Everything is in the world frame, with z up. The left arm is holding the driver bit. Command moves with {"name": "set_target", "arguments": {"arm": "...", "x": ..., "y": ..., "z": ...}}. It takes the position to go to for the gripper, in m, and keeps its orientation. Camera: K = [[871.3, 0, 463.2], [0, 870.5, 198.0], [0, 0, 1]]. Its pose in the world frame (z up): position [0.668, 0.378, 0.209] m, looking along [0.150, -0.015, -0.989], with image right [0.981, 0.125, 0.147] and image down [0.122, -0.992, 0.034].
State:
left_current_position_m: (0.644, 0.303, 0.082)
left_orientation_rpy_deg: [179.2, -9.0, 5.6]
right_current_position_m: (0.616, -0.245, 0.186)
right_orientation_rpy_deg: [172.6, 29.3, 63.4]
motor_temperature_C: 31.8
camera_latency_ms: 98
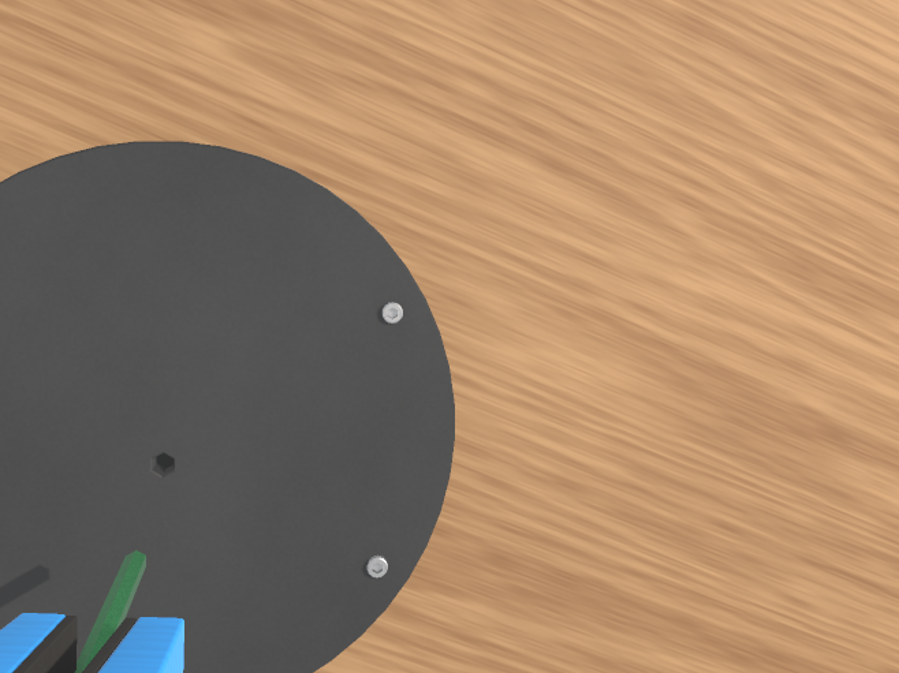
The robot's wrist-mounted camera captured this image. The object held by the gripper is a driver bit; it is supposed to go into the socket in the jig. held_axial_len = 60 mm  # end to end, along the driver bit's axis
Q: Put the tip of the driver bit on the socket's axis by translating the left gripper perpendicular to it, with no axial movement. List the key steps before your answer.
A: Now at (0.644, 0.303, 0.082)
Move by (-0.001, 0.009, 0.000)
x: 0.644 - 0.001 = 0.643
y: 0.303 + 0.009 = 0.312
z: 0.082 + 0.000 = 0.082
Answer: {"name": "set_target", "arguments": {"arm": "left", "x": 0.643, "y": 0.312, "z": 0.082}}
